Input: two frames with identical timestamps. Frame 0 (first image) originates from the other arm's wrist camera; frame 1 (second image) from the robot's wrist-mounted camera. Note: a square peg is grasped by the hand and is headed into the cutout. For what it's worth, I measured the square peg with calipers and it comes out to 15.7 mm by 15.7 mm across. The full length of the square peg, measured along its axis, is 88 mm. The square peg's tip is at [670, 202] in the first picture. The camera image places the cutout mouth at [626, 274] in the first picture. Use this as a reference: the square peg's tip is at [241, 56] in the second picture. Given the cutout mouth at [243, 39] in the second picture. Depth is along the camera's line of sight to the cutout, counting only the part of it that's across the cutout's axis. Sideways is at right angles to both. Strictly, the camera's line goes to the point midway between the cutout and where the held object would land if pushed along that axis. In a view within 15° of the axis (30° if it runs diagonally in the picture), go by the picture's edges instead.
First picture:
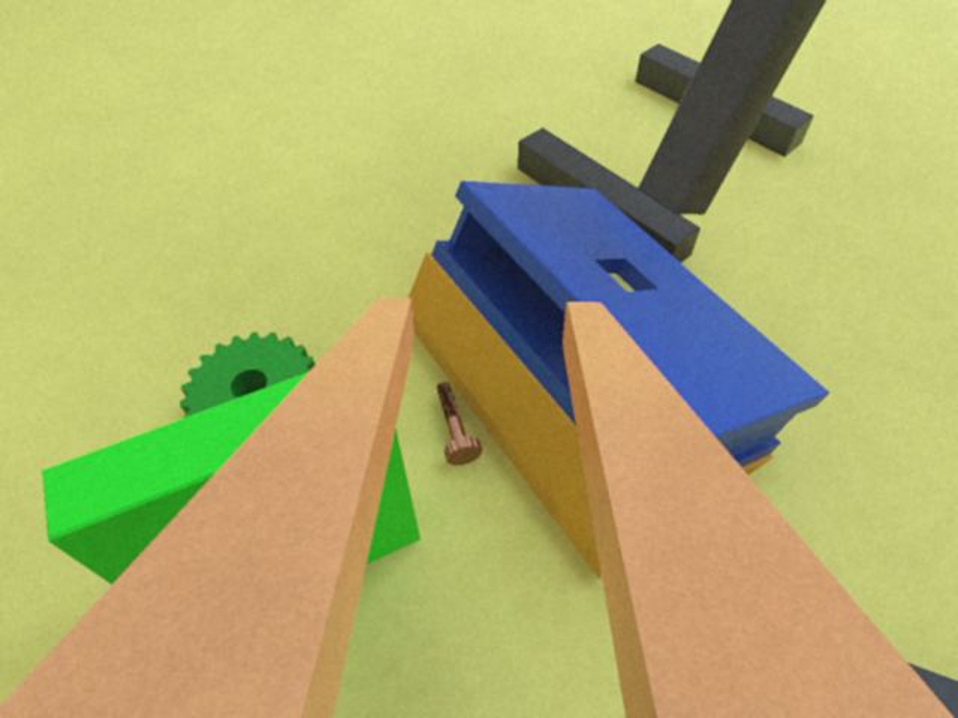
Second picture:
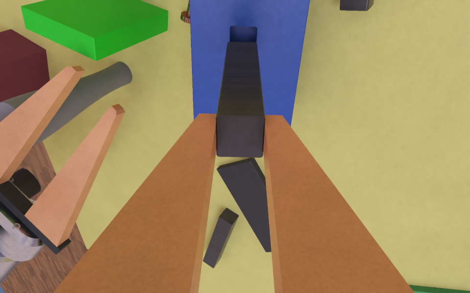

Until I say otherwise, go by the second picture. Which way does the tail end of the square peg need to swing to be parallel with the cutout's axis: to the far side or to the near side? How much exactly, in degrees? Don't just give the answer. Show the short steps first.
If it were straight, the square peg would be seen about 22° from end-on
It's seen about 17° from end-on
Its tail end leans 22 - 17 = 5° to the near side, so its tip points to the far side
Answer: Far side, 5°
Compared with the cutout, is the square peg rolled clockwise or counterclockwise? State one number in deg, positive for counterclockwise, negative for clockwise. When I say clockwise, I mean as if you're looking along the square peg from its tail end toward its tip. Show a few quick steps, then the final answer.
Across its tip, its midline runs from [228, 56] to [255, 56]
Matched to the cutout, that would run from [228, 55] to [255, 57]
So it's rolled about 2° counterclockwise
Answer: 2
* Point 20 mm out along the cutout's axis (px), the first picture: [660, 219]
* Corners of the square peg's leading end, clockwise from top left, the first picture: [637, 189], [665, 191], [703, 215], [676, 214]
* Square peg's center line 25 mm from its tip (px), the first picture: [716, 117]
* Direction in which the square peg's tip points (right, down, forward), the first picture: [-0.33, 0.78, 0.52]
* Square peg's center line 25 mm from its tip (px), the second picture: [241, 72]
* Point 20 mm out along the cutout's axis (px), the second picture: [242, 52]
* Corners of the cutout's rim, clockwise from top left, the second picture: [229, 25], [257, 27], [255, 53], [229, 52]
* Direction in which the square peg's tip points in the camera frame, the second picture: [0.02, -0.51, 0.86]
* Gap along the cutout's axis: 25.9 mm
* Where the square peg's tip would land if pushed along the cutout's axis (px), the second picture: [242, 39]
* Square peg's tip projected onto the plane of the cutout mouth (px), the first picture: [625, 274]
